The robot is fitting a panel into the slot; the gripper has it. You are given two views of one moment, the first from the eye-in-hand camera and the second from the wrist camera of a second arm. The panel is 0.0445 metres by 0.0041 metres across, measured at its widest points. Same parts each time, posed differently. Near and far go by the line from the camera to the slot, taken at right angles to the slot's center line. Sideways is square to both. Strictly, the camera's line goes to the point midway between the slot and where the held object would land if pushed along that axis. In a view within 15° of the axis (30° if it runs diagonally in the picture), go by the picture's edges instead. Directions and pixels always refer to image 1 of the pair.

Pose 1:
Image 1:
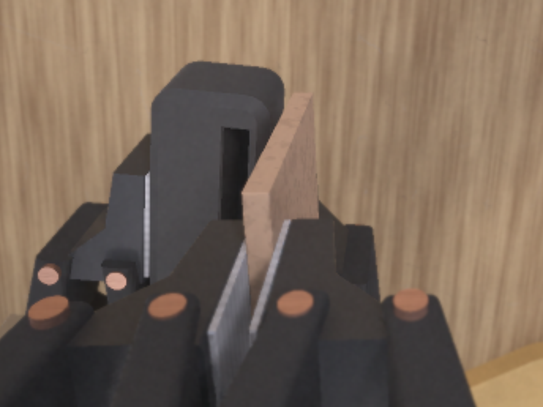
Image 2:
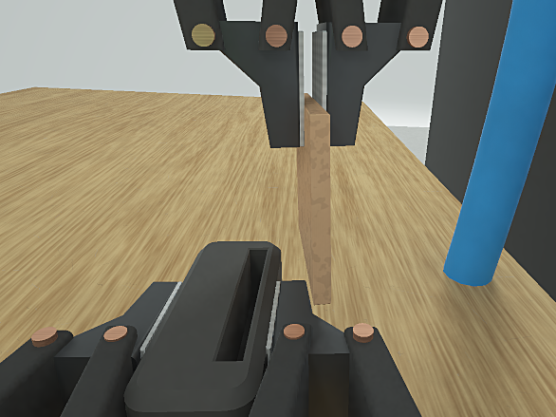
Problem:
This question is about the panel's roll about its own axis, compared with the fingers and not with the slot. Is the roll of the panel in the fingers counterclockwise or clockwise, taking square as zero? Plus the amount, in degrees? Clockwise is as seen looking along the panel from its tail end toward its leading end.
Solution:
0 degrees
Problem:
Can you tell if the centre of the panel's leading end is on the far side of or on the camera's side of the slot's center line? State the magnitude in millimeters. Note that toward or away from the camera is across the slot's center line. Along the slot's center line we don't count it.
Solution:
15.7 mm to the camera's side
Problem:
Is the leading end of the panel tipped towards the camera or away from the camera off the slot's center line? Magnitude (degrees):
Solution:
2 degrees away
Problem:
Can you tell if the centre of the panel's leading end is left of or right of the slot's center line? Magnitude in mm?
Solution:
13.0 mm right
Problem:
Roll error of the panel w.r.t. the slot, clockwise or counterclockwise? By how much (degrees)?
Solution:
7 degrees counterclockwise
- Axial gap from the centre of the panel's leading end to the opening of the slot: 2.6 mm

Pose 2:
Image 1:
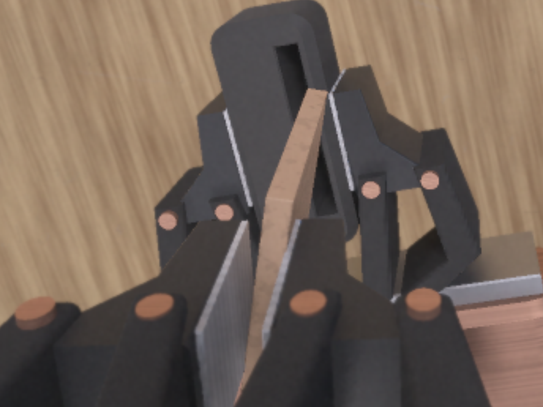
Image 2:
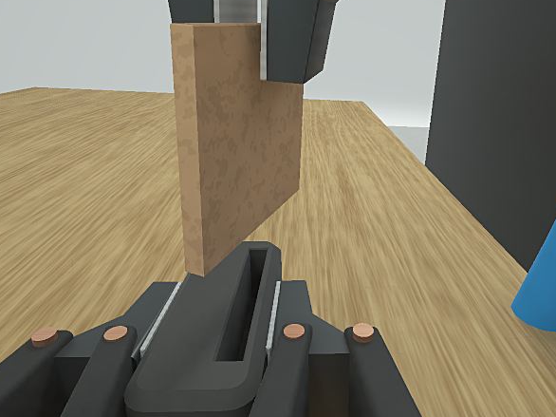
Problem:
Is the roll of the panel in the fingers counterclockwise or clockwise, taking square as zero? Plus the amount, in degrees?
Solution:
10 degrees clockwise
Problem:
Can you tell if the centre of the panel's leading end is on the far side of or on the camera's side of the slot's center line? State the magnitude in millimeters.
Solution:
0.7 mm to the far side
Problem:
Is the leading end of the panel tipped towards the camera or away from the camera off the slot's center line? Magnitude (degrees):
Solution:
1 degree towards
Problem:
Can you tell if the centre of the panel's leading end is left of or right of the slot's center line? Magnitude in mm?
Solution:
4.4 mm right
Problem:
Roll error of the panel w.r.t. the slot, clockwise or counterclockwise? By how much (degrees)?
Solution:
21 degrees clockwise
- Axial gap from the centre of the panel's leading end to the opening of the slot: 20.9 mm

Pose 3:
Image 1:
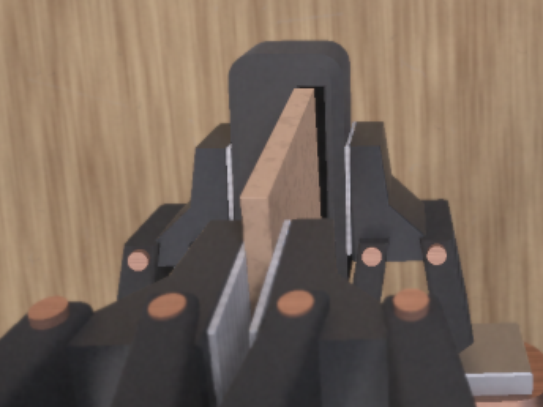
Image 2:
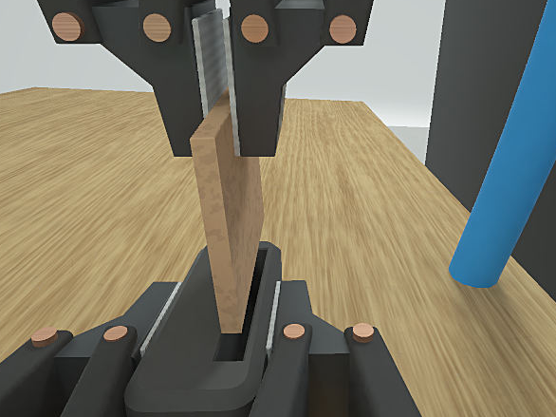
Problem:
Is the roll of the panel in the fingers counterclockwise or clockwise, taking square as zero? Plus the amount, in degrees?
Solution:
0 degrees
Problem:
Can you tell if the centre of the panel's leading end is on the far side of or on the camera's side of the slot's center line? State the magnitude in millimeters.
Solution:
2.8 mm to the camera's side
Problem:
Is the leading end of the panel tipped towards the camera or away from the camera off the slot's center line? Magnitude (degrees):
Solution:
8 degrees towards
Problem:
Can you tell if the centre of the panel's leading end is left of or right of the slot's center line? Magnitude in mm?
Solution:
1.2 mm left
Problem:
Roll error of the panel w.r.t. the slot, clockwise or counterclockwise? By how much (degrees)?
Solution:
0 degrees
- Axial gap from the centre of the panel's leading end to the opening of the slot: 6.1 mm

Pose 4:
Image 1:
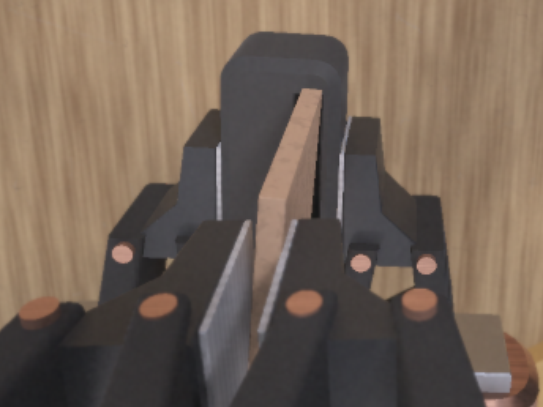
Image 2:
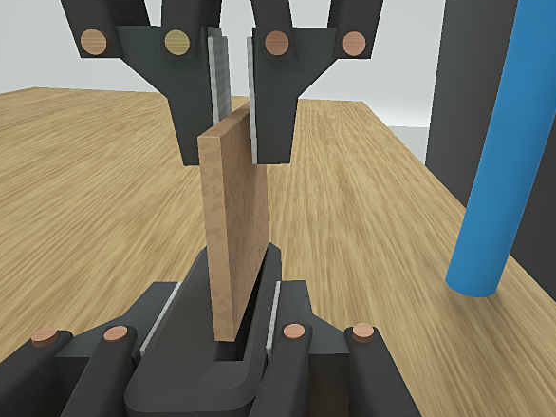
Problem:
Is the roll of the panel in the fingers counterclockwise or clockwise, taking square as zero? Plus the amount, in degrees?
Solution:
7 degrees clockwise
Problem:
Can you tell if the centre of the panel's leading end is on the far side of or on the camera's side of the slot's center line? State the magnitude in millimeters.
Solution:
2.8 mm to the camera's side
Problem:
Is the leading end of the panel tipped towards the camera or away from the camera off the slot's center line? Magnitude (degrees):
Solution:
0 degrees
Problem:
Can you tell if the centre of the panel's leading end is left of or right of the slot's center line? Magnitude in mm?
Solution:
0.9 mm left
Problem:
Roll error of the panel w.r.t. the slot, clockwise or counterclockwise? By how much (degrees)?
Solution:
3 degrees clockwise
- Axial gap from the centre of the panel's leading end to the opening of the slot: 1.2 mm
